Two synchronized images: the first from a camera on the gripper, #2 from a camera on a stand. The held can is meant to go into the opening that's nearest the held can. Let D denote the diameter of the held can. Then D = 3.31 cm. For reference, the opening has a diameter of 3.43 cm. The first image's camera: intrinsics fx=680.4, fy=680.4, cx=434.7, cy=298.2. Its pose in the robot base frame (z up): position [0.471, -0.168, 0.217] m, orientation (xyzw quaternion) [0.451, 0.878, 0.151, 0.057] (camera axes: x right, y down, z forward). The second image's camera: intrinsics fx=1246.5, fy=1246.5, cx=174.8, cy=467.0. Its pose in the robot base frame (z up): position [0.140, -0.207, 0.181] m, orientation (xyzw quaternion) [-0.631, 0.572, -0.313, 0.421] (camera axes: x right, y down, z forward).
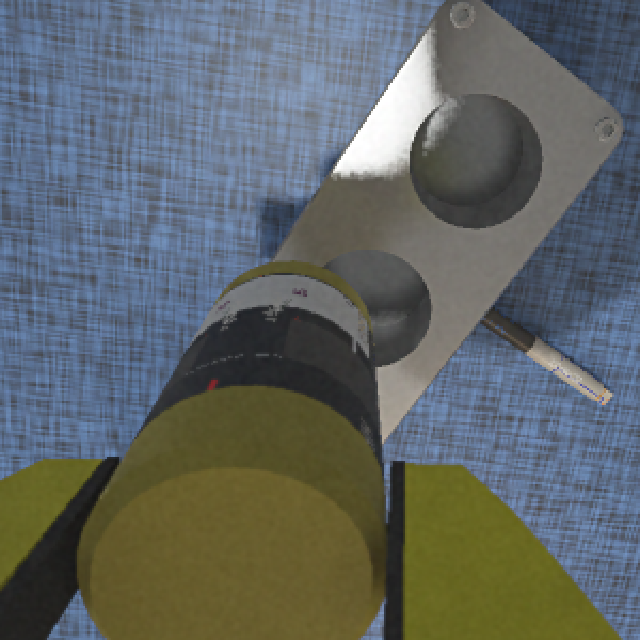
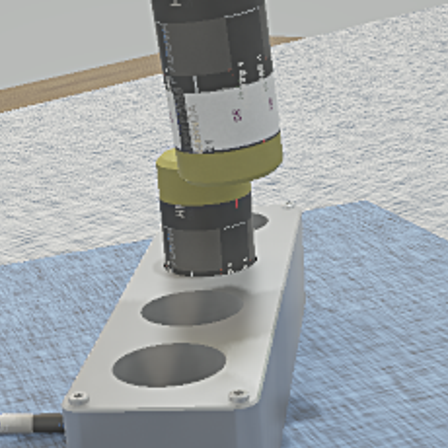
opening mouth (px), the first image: [368, 310]
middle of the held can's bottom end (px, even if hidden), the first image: [292, 335]
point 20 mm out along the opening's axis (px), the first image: [364, 337]
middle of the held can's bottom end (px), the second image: [231, 171]
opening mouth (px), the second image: [191, 307]
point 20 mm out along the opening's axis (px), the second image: [186, 249]
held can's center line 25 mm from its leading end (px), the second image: [220, 91]
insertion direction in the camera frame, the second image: [0.09, 0.89, 0.45]
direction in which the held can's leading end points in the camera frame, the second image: [0.16, 0.87, 0.48]
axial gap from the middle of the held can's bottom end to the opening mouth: 44.7 mm
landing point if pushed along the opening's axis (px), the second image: [240, 307]
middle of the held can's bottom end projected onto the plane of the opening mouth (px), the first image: [319, 274]

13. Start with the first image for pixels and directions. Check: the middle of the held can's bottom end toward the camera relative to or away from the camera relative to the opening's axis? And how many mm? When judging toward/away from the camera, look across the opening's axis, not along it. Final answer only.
5.9 mm toward

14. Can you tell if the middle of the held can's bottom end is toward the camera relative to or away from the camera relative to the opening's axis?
toward

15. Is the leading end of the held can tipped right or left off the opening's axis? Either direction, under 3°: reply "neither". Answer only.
left

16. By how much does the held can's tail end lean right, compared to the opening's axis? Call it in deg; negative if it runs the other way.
4
